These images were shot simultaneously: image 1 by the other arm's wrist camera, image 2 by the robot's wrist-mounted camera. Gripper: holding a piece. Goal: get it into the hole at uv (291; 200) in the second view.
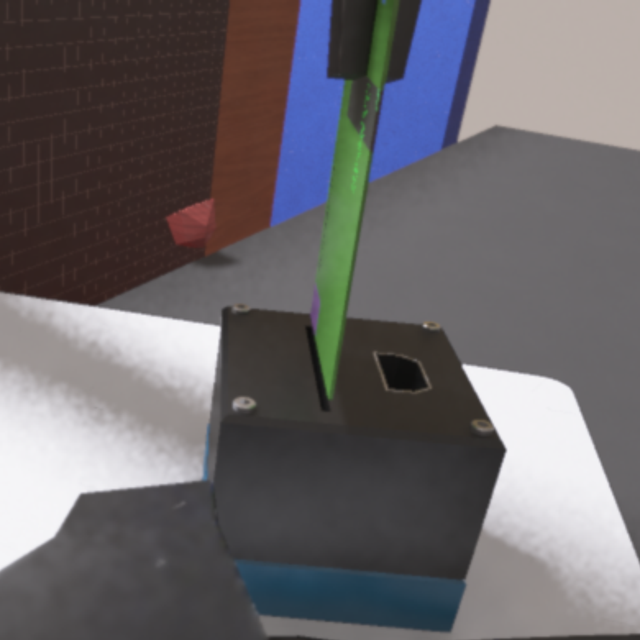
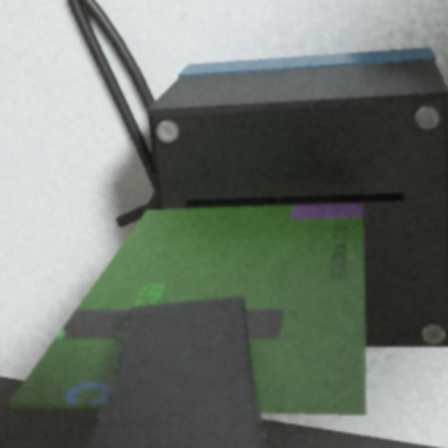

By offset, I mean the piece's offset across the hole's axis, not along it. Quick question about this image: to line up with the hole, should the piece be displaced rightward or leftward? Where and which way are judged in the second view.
It should be displaced rightward.
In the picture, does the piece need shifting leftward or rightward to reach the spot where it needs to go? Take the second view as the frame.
It needs shifting rightward.
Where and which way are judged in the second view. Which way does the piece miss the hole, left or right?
left
